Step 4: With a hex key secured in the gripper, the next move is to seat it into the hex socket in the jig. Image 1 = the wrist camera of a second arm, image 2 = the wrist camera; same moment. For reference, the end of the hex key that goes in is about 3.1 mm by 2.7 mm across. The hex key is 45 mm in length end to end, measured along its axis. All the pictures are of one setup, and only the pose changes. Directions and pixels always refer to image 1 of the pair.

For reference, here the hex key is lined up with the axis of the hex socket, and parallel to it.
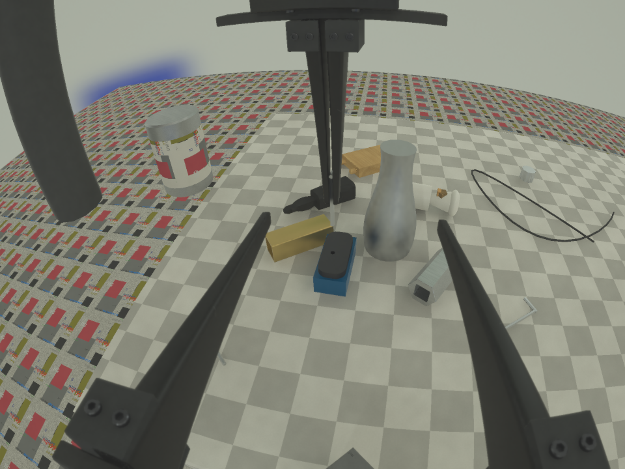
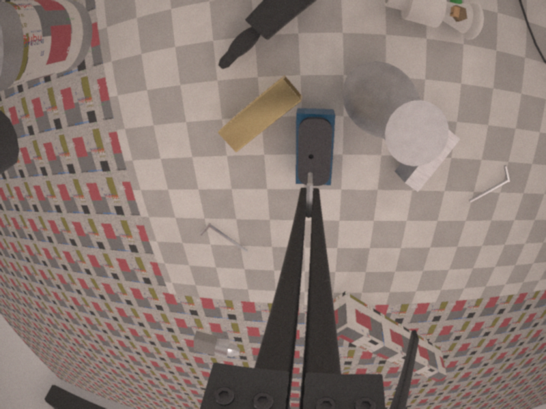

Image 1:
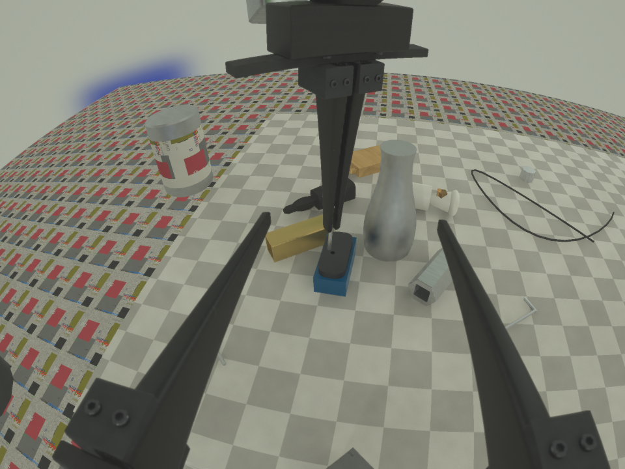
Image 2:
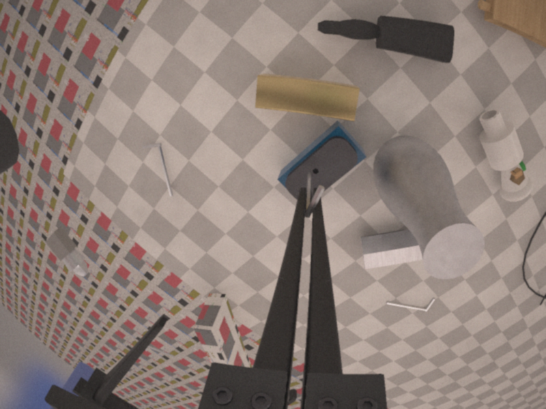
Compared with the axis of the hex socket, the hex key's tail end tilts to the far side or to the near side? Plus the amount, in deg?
Near side, 1 degree
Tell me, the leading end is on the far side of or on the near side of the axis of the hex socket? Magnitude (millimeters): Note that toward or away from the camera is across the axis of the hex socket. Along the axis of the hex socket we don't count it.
Near side, 2 mm
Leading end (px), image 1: (329, 249)
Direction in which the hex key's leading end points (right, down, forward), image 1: [-0.01, 0.74, 0.68]

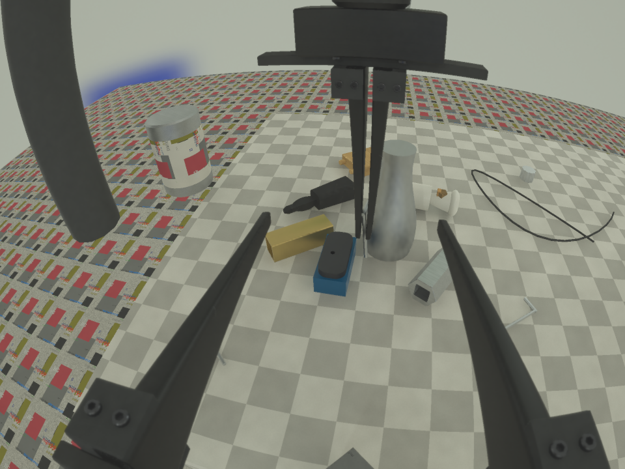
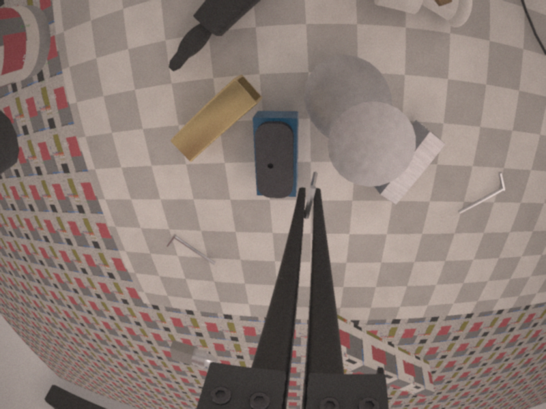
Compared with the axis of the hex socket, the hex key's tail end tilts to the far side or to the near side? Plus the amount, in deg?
Near side, 1 degree
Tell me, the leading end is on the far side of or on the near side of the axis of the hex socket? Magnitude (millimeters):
Near side, 6 mm
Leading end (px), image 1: (365, 256)
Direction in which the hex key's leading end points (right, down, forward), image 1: [0.14, 0.74, 0.65]

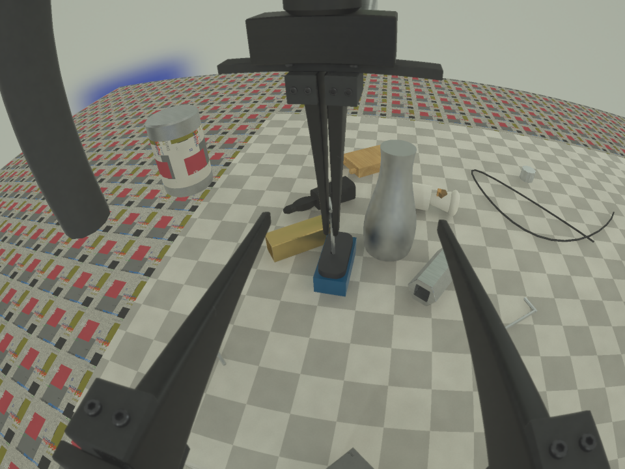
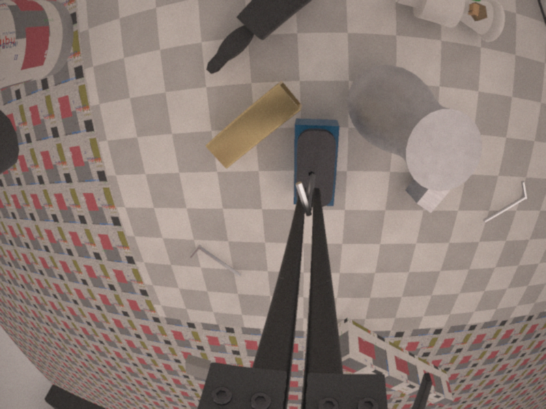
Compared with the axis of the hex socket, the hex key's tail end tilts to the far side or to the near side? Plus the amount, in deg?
0 degrees
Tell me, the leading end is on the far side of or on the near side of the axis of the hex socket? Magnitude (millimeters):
Near side, 1 mm
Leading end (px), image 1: (333, 253)
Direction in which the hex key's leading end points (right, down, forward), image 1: [0.09, 0.76, 0.65]

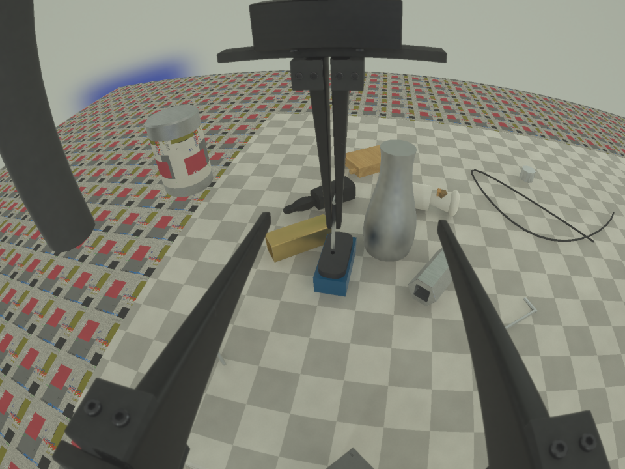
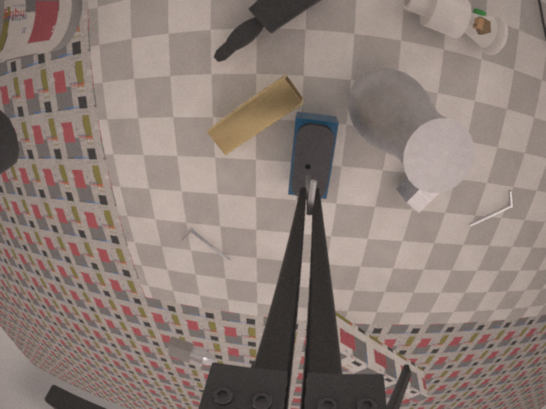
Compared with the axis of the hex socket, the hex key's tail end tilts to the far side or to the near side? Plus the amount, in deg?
Far side, 3 degrees
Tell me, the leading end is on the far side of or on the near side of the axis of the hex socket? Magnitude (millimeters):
Near side, 3 mm
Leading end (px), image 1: (332, 248)
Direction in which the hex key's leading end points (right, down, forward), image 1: [0.01, 0.78, 0.62]

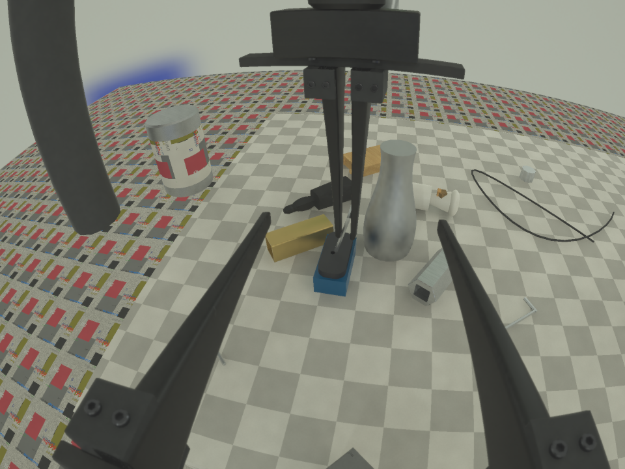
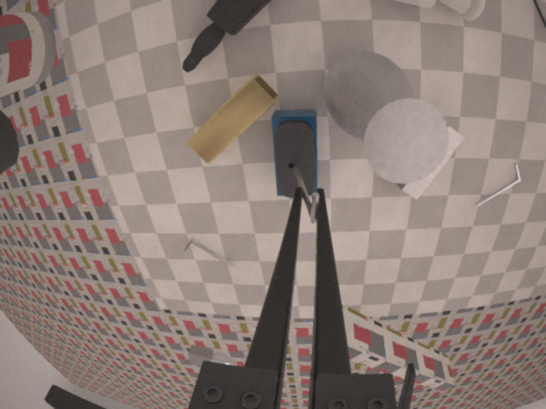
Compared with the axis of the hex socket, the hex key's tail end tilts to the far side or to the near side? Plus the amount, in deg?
Near side, 13 degrees
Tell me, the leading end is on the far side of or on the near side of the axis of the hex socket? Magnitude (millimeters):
Near side, 1 mm
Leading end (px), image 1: (335, 251)
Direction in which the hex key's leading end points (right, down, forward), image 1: [-0.16, 0.58, 0.80]
